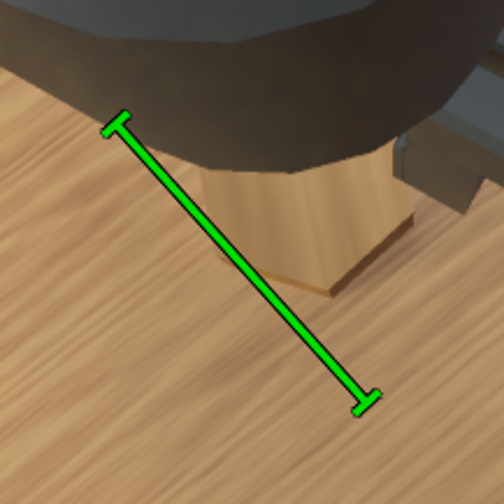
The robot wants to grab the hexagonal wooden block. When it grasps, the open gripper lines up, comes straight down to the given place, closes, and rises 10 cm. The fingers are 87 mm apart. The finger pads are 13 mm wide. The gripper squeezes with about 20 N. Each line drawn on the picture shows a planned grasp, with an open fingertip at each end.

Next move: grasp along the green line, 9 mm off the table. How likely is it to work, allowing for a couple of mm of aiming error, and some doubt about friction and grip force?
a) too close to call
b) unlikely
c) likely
b
